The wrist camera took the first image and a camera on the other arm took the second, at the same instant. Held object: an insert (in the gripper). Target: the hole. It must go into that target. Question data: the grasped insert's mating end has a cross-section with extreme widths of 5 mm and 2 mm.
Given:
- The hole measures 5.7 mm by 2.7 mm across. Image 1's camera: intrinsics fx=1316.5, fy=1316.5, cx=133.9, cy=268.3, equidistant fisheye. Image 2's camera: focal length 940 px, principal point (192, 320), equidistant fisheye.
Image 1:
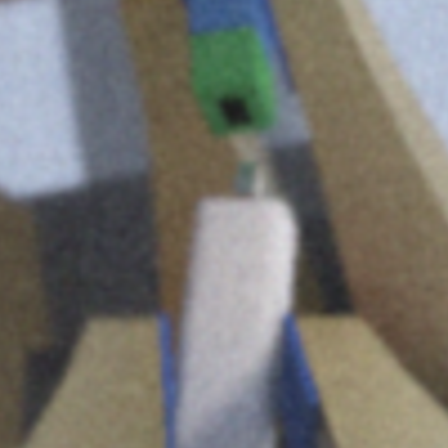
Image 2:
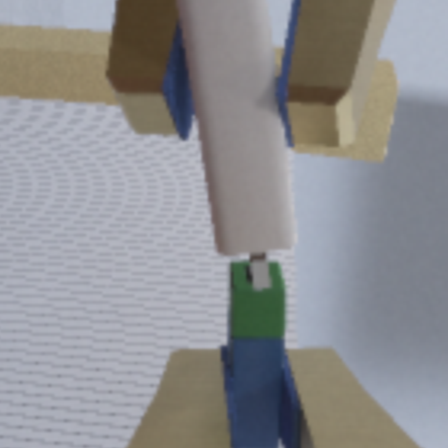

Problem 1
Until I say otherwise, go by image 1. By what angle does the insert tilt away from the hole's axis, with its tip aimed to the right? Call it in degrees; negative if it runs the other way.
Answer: +8.1
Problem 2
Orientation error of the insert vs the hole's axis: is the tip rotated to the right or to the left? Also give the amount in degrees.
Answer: Right, 8.1 degrees
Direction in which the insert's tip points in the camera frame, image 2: [0.15, 0.89, 0.43]
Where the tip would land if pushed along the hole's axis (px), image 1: (250, 149)
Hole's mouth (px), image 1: (234, 111)
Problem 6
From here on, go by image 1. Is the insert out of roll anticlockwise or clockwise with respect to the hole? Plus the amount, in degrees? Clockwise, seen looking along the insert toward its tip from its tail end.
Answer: Can't tell exactly from this view: probably between 15.0 degrees clockwise and 26.0 degrees anticlockwise. A closer look or another angle would help.
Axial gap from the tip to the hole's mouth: 2.7 mm
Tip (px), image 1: (251, 171)
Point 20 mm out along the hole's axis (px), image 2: (259, 121)
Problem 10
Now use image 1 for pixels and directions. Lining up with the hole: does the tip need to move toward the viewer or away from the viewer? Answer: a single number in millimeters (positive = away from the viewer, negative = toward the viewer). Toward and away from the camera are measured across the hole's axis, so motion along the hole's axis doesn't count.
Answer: -7.9
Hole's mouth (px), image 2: (256, 274)
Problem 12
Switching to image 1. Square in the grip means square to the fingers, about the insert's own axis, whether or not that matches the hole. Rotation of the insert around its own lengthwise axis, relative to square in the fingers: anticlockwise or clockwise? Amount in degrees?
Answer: Hard to tell from this view: probably between 5.0 degrees clockwise and 36.0 degrees anticlockwise. I'd look again from closer, or from another side.
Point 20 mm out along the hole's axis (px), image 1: (243, 296)
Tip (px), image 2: (261, 280)
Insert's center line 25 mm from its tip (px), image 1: (226, 400)
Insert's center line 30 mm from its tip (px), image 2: (226, 28)
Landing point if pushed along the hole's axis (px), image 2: (261, 300)
